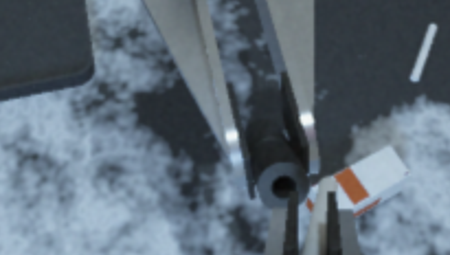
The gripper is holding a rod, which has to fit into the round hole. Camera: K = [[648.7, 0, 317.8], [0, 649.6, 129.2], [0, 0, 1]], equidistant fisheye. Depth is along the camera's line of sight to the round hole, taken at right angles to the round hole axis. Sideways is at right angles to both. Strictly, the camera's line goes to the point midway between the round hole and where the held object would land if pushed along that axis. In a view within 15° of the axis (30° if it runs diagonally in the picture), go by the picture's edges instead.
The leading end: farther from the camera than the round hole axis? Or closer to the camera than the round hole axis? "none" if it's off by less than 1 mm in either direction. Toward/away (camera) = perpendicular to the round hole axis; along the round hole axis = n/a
farther

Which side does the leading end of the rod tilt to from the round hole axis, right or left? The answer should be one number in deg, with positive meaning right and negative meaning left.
15.2

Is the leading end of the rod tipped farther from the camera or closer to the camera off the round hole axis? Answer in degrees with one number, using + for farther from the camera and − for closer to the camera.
7.6

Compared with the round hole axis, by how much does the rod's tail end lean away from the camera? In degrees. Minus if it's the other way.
-7.6

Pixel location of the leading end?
[328, 186]

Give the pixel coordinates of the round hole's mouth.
[283, 187]

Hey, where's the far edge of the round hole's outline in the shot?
[289, 197]

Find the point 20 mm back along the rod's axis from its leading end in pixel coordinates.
[321, 219]

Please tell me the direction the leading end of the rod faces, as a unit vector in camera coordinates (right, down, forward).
[0.09, -0.28, 0.96]

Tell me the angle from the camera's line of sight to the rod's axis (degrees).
21.9

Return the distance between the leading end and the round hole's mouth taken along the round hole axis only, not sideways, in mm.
0.9

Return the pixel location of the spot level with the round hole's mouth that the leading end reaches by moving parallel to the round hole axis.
[327, 185]

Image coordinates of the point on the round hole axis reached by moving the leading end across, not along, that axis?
[284, 188]

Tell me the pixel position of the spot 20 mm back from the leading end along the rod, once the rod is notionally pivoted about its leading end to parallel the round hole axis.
[348, 219]
